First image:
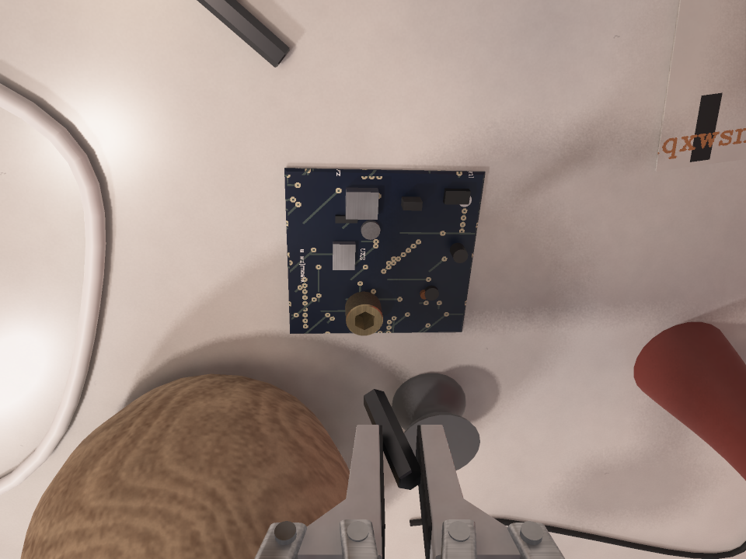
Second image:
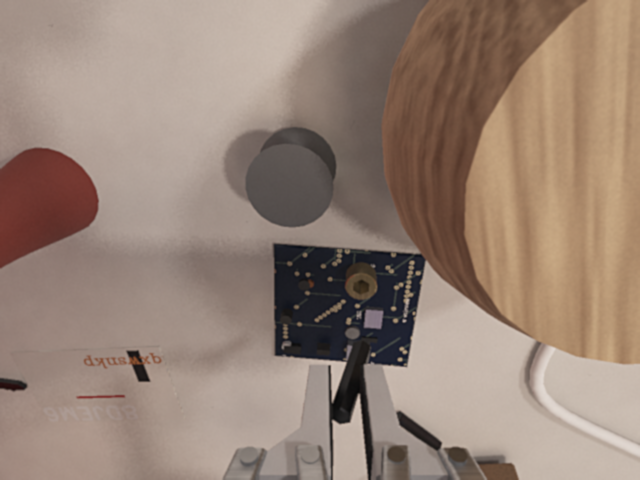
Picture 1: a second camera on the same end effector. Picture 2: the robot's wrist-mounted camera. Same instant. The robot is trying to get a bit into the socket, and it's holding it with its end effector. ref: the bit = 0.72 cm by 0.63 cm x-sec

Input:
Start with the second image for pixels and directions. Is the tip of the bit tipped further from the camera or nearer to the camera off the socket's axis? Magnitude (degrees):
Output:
further, 1°
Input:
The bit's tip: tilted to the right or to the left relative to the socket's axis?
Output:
right
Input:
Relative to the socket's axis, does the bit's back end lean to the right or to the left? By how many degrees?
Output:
left, 12°
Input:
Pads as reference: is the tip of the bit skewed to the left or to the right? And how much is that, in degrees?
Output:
right, 17°
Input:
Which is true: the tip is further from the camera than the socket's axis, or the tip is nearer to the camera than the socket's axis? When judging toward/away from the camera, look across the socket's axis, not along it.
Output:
nearer
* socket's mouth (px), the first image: (364, 320)
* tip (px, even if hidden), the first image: (373, 397)
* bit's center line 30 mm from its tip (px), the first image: (408, 474)
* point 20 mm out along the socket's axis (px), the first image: (368, 353)
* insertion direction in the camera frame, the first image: [-0.08, -0.47, 0.88]
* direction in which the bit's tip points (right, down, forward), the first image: [-0.28, -0.46, 0.84]
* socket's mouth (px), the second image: (361, 287)
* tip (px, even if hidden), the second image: (362, 347)
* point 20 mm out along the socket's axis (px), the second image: (361, 315)
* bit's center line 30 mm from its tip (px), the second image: (341, 411)
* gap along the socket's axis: 40.3 mm
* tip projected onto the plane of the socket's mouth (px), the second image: (361, 284)
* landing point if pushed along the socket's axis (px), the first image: (364, 323)
